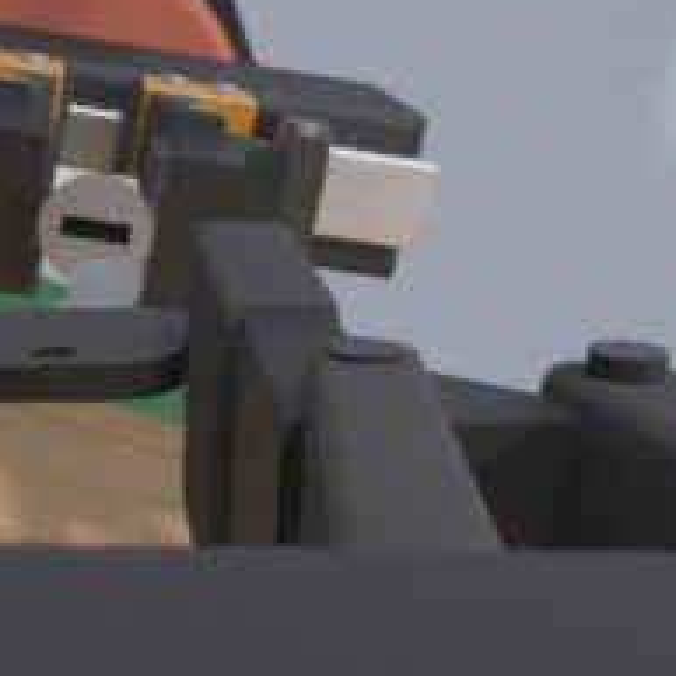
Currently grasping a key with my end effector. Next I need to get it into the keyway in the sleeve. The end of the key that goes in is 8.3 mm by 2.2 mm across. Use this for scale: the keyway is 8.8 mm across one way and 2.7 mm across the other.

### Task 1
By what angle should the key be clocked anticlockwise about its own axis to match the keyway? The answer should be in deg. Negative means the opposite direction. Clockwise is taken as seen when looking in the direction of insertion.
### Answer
-12.0
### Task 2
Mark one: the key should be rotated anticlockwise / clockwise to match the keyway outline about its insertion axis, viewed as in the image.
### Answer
clockwise
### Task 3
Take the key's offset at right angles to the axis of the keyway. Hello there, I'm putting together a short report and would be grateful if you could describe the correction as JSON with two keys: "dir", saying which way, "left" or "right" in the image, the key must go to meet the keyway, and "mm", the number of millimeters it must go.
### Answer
{"dir": "left", "mm": 0.9}
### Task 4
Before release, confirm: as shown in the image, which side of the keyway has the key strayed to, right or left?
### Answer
Right
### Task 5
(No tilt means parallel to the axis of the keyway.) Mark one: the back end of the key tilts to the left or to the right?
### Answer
left
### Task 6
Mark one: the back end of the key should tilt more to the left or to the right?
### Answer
right
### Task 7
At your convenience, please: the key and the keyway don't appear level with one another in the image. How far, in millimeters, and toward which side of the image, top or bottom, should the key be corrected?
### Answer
Toward the bottom, 1.2 mm
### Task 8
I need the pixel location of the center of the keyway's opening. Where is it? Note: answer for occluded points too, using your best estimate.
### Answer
[95, 230]
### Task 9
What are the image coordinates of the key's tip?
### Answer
[107, 268]
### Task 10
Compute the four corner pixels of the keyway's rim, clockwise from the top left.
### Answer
[62, 213], [132, 224], [128, 246], [58, 235]
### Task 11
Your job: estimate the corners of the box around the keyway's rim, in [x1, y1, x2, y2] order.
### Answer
[58, 213, 132, 246]
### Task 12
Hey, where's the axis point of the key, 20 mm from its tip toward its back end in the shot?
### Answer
[87, 307]
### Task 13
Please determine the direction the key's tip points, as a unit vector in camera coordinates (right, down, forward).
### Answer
[0.15, -0.26, 0.95]
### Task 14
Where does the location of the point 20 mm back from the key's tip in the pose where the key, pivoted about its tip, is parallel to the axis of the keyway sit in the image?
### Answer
[112, 310]
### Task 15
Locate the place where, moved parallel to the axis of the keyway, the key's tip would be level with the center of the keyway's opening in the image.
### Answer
[102, 220]
